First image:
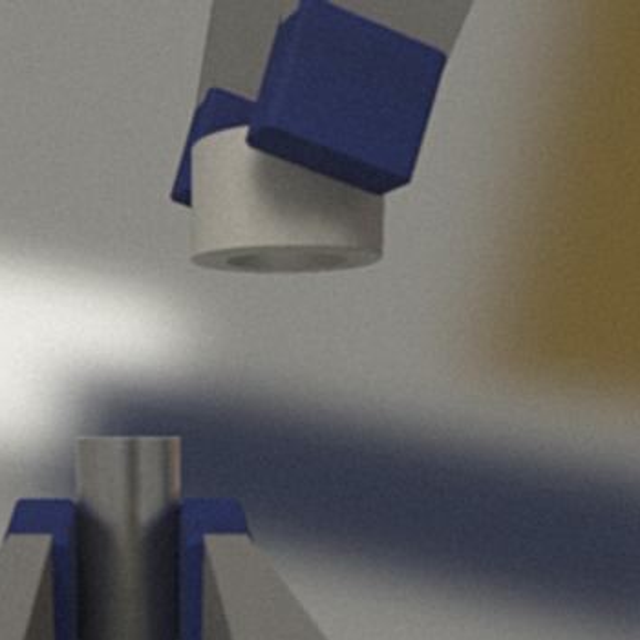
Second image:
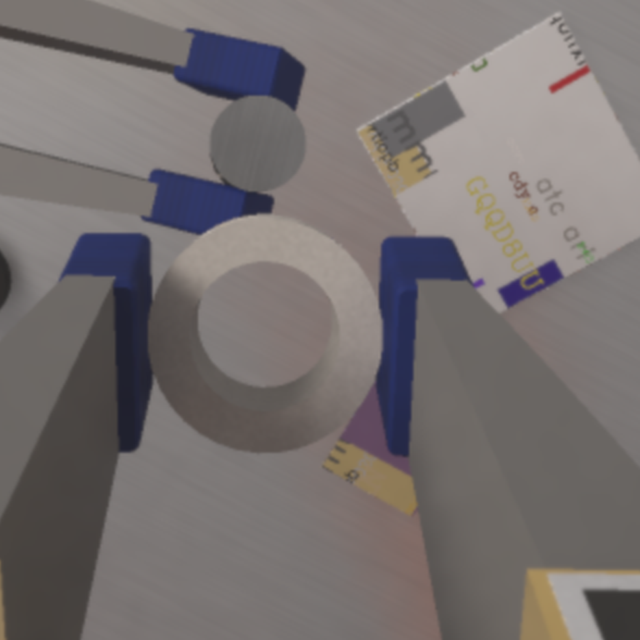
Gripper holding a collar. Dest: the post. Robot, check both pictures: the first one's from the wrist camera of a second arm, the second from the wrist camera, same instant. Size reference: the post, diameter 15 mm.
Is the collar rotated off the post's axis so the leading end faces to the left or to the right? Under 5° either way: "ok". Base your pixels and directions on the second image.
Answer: ok

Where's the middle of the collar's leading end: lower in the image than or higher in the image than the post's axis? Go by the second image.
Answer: Lower

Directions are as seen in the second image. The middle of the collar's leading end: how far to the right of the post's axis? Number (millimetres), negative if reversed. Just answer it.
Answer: 0.3

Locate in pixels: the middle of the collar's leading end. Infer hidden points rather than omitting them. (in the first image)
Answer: [285, 261]

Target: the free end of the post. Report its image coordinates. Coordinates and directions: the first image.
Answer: [127, 437]

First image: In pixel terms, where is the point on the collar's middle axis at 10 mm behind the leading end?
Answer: [287, 192]

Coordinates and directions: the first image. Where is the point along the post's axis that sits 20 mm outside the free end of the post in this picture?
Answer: [127, 297]

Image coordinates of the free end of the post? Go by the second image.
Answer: [257, 143]

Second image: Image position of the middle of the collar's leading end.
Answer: [264, 320]

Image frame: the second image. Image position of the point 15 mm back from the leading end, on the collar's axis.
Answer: [264, 335]

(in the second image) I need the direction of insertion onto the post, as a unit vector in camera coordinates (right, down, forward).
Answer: [-0.01, -0.03, 1.00]

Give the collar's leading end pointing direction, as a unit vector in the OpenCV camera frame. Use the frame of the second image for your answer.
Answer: [0.02, -0.03, 1.00]

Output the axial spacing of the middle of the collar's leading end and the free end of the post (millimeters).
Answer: 26.1 mm

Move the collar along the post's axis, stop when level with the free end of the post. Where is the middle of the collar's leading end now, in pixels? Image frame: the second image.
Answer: [259, 299]

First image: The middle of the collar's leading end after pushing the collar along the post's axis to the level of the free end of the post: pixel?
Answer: [283, 437]

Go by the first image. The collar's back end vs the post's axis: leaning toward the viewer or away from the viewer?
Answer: Toward

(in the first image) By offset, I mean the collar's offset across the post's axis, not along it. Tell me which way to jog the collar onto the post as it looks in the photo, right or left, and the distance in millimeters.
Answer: Left, 22.9 millimeters

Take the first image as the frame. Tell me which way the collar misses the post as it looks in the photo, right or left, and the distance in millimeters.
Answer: Right, 22.9 millimeters
